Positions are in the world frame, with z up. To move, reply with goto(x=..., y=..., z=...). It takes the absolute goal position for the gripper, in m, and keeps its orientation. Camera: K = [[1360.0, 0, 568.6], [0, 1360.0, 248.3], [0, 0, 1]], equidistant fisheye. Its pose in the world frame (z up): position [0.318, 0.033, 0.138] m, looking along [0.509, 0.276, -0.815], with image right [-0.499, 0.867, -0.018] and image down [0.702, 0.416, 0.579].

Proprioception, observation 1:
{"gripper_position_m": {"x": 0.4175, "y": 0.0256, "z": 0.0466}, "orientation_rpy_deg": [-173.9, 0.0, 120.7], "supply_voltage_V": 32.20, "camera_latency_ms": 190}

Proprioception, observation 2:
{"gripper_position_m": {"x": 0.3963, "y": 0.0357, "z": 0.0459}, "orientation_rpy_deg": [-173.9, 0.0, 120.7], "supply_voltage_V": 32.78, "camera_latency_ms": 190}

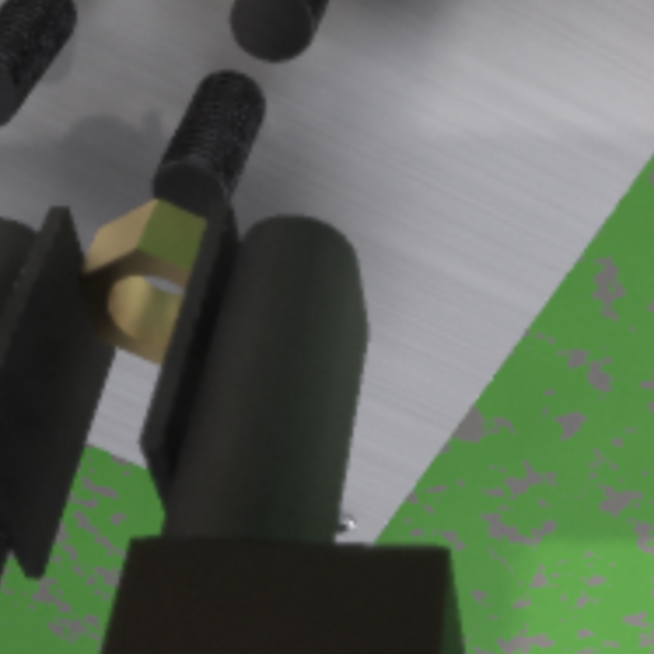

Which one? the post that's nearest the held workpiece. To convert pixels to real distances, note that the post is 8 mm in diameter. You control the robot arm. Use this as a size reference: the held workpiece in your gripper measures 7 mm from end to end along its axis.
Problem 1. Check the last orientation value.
[-173.9, 0.0, 120.7]
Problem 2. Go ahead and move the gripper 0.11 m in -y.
goto(x=0.3963, y=-0.0743, z=0.0459)
